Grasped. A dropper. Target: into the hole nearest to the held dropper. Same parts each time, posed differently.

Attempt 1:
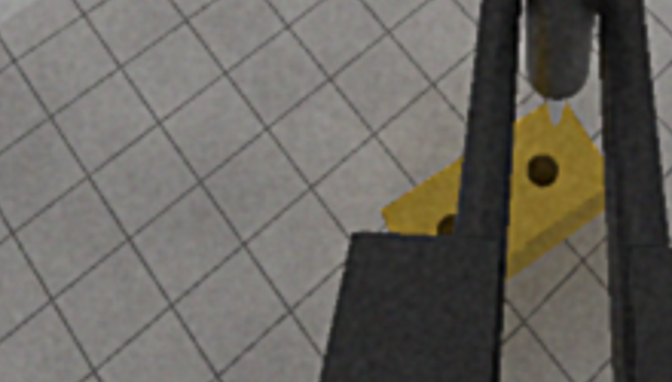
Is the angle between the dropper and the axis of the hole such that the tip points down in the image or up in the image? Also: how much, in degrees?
0°

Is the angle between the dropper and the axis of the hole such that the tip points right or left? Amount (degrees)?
3° right
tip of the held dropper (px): (555, 121)

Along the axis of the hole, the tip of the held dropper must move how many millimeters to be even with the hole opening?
Unclear from nearly end-on: roughly 1 to 27 mm. A look from the side would settle it.

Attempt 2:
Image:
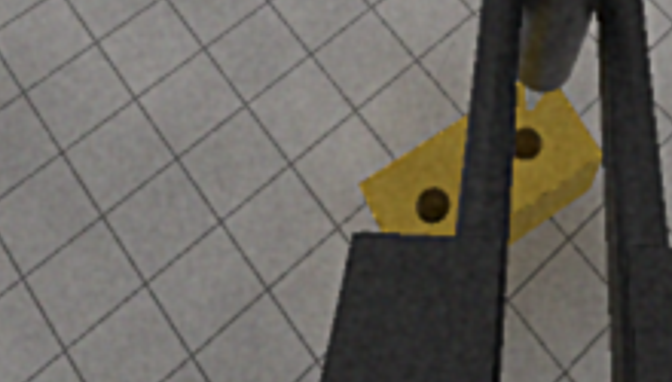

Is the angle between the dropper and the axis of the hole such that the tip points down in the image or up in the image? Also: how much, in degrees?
2° up

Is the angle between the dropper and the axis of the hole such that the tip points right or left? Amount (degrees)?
2° left
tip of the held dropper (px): (529, 107)

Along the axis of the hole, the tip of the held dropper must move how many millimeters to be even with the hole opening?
Unclear from nearly end-on: roughly 0 to 17 mm. A look from the side would settle it.

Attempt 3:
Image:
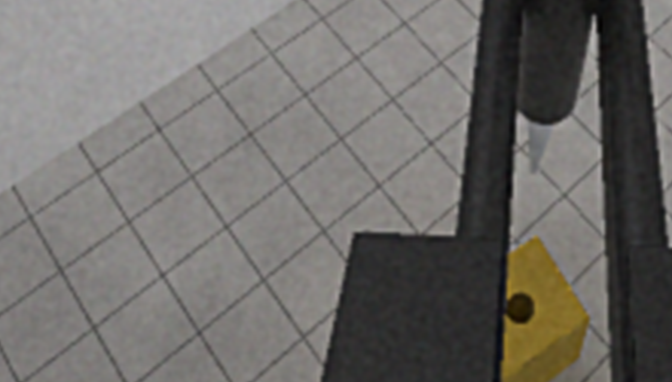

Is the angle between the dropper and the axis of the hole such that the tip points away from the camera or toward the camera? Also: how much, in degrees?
1° away

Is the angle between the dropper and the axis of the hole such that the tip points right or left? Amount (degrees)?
1° left
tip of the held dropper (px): (533, 171)
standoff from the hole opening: 67.7 mm

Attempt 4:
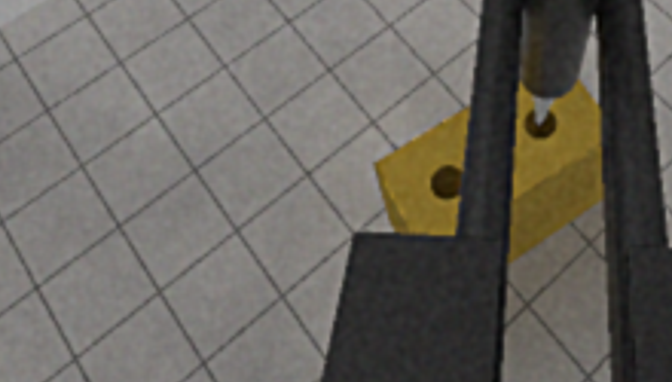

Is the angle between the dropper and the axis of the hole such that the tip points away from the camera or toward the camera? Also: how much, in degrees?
9° away

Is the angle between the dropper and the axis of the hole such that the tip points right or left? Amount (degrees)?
3° left
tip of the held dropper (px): (539, 120)
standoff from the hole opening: 8.9 mm

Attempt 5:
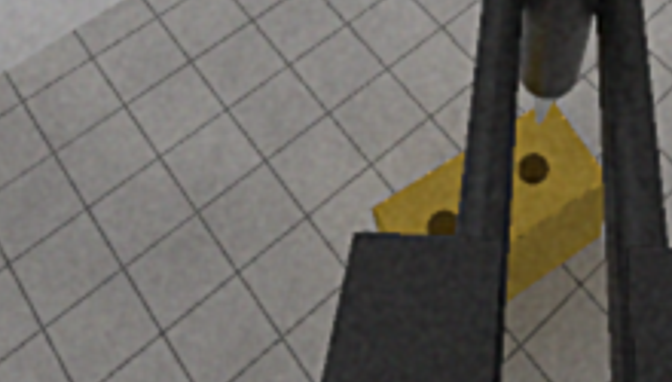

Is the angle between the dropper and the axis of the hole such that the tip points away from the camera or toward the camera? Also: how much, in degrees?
11° away

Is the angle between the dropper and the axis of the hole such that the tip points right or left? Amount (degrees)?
2° left
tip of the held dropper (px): (539, 120)
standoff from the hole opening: 24.3 mm

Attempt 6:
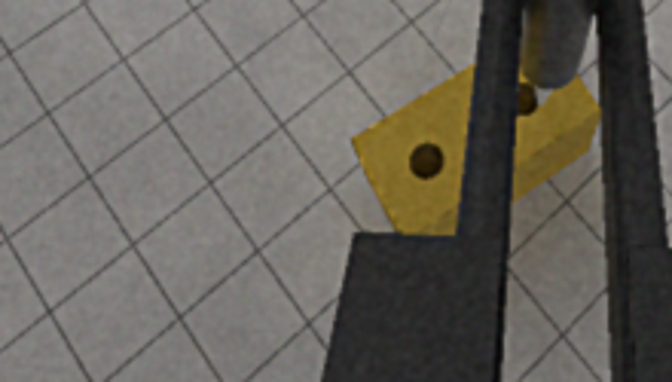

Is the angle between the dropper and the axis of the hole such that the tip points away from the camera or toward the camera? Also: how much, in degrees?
3° away
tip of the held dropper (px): (541, 102)
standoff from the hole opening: 0.6 mm

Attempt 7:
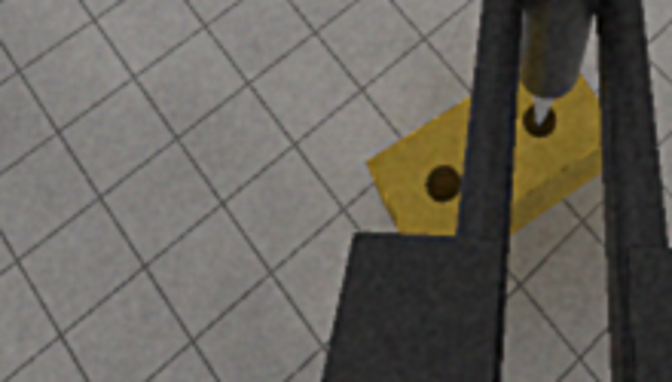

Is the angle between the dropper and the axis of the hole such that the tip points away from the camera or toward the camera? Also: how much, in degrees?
0°

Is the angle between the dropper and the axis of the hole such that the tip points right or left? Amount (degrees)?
0°
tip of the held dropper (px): (539, 120)
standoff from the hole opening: 0.4 mm

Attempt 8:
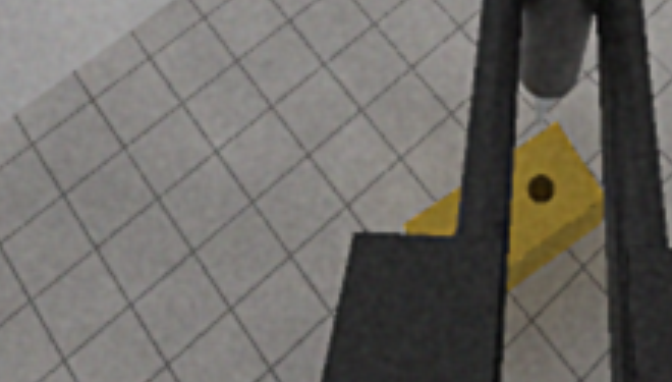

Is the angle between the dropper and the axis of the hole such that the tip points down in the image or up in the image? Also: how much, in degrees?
1° up

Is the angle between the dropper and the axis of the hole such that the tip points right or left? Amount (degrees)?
3° left
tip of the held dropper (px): (539, 120)

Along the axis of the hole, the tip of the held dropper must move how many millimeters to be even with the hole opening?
Unclear from nearly end-on: roughly 40 to 71 mm. A look from the side would settle it.
